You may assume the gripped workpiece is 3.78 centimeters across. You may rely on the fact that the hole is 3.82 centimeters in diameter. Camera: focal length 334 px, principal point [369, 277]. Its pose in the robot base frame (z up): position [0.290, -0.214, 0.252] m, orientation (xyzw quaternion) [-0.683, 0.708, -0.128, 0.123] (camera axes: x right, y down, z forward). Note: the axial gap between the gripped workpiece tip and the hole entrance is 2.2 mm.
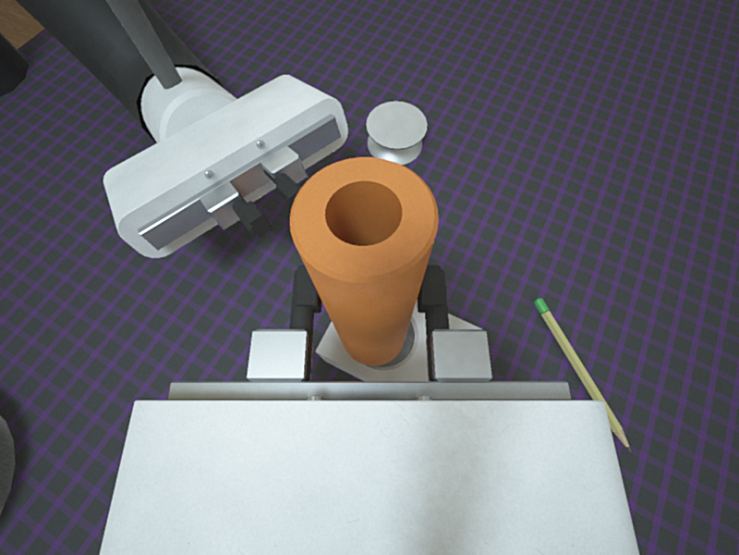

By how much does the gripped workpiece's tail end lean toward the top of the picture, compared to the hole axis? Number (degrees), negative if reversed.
3
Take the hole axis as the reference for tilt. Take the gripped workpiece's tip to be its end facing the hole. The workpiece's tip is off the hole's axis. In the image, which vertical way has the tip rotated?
Down
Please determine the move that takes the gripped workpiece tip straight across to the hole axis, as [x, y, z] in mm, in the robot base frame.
[-0.2, -6.1, 0.0]
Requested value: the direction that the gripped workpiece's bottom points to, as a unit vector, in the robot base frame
[-0.05, -0.03, -1.00]
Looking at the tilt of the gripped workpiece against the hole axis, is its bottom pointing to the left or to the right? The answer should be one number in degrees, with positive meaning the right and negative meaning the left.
2
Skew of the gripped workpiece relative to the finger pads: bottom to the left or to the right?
right
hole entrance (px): [383, 334]
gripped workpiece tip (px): [373, 333]
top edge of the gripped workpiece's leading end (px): [373, 303]
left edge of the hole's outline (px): [351, 334]
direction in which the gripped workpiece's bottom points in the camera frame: [0.03, 0.40, 0.92]
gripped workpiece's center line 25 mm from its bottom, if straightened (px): [373, 324]
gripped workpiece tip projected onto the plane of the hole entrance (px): [373, 334]
